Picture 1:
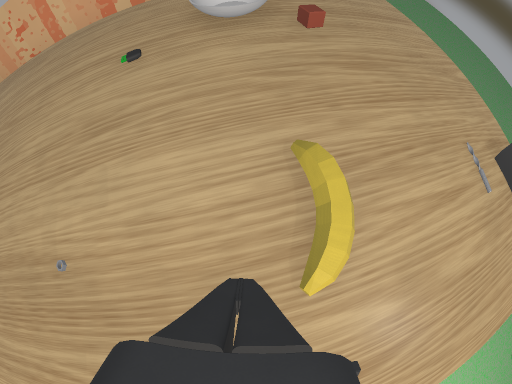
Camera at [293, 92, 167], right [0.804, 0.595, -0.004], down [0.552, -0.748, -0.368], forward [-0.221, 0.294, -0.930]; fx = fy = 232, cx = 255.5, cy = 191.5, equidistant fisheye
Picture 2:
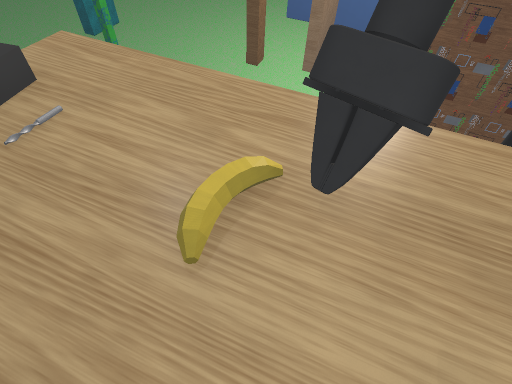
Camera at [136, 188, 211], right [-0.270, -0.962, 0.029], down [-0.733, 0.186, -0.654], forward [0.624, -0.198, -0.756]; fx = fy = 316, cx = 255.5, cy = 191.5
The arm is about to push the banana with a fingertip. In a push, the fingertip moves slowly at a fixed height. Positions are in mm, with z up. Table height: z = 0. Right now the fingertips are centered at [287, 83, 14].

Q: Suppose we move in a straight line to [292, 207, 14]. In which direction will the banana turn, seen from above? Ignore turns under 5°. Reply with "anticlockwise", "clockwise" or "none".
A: clockwise
